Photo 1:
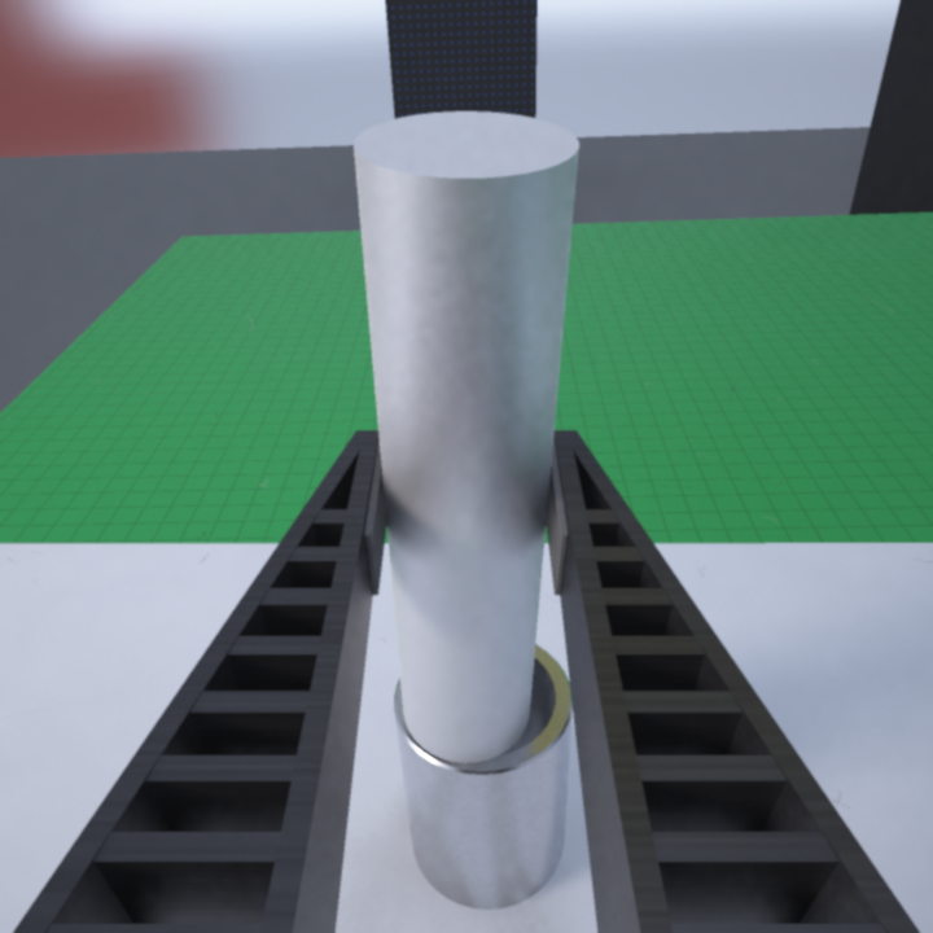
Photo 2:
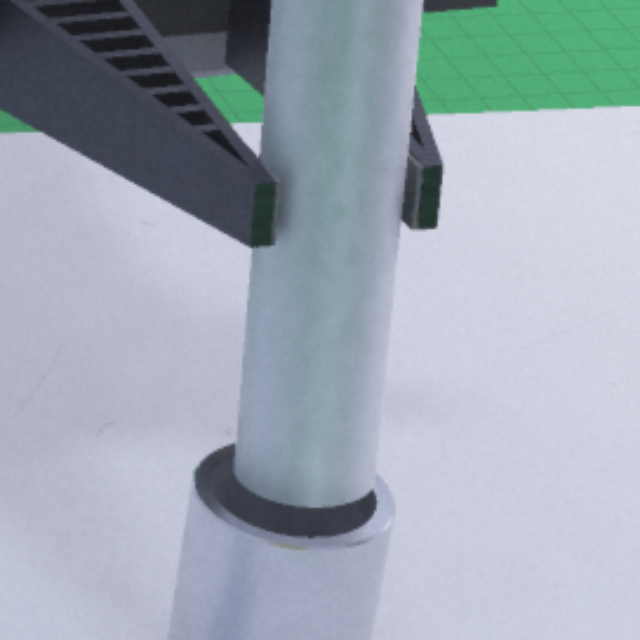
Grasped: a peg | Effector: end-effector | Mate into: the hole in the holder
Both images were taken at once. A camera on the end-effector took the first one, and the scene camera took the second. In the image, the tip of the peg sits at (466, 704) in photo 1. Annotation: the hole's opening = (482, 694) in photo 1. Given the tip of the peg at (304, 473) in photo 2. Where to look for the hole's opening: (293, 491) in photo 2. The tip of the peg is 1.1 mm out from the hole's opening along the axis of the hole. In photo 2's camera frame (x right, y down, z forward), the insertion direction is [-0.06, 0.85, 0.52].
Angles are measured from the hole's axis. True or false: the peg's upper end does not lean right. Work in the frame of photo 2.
true
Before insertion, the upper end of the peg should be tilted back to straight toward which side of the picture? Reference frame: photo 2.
Right
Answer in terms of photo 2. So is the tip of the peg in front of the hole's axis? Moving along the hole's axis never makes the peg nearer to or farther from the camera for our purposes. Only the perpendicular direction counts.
No
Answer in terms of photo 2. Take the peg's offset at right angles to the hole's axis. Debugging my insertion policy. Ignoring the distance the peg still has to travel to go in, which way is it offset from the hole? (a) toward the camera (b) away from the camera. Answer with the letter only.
b
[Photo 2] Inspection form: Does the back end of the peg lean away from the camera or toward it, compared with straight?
The back end leans 3° away from the camera.
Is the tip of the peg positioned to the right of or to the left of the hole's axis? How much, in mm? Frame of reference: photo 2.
Right, 1 mm
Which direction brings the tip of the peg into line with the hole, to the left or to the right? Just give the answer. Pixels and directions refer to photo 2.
Left
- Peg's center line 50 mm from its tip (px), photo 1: (466, 468)
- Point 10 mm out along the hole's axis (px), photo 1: (481, 653)
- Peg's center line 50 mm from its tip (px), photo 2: (332, 166)
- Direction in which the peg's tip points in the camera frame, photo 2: [0.00, 0.89, 0.45]
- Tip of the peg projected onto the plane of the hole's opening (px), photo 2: (303, 479)
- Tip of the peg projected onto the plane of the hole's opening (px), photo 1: (466, 708)
